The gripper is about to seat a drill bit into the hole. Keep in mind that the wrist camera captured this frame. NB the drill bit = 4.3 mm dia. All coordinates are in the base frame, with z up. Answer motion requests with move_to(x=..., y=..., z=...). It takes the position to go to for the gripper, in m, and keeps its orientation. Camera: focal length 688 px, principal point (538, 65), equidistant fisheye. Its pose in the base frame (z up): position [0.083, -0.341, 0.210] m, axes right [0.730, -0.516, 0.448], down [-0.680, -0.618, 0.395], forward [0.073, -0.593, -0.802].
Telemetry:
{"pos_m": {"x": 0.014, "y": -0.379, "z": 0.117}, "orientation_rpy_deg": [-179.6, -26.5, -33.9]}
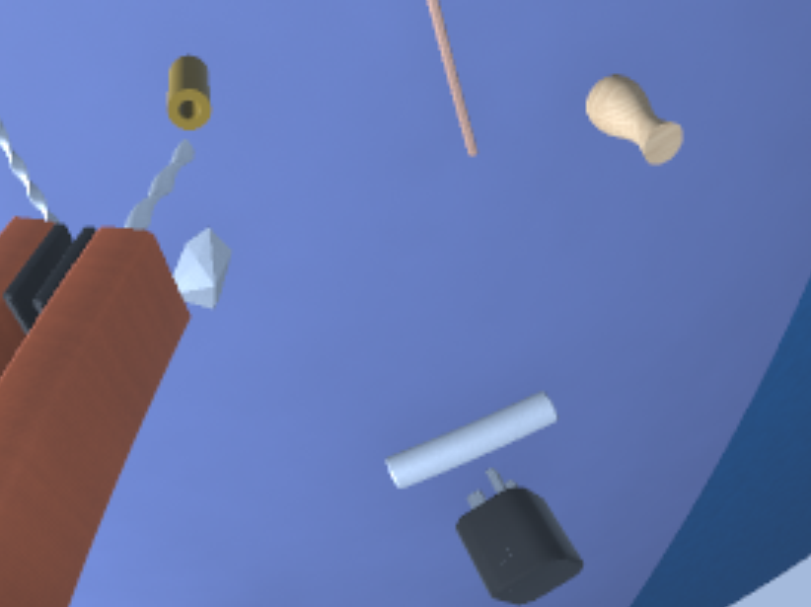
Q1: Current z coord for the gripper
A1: 0.117 m
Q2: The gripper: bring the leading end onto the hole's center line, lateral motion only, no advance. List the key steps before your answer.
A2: Now at {"x": 0.014, "y": -0.379, "z": 0.117}
Move by {"x": -0.001, "y": -0.001, "z": 0.000}
x: 0.014 - 0.001 = 0.013
y: -0.379 - 0.001 = -0.380
z: 0.117 + 0.000 = 0.117
Answer: move_to(x=0.013, y=-0.380, z=0.117)
